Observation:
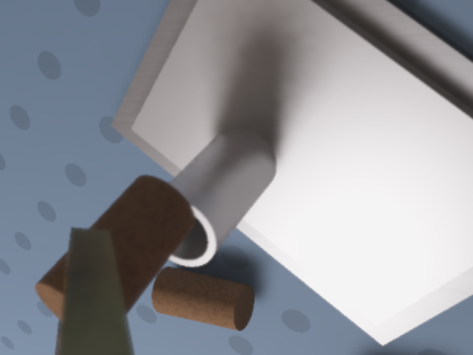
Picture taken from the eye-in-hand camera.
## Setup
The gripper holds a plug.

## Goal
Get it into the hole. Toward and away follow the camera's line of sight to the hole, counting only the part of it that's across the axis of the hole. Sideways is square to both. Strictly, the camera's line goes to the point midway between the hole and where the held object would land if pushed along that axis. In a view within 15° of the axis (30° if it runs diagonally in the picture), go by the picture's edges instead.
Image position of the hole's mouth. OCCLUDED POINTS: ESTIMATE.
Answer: [177, 232]
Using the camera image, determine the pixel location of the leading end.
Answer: [164, 203]
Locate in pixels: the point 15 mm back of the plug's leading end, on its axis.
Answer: [120, 254]
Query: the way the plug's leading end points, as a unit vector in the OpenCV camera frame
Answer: [0.62, -0.71, 0.34]
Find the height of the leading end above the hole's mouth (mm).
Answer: 13.2 mm
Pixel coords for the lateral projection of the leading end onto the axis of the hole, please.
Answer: [149, 264]
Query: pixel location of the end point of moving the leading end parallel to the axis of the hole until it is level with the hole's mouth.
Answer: [194, 171]
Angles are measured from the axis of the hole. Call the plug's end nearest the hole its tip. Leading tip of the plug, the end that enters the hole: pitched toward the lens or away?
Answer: Toward the lens
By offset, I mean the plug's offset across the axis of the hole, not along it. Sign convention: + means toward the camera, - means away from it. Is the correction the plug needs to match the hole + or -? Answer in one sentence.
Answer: The correction is -.
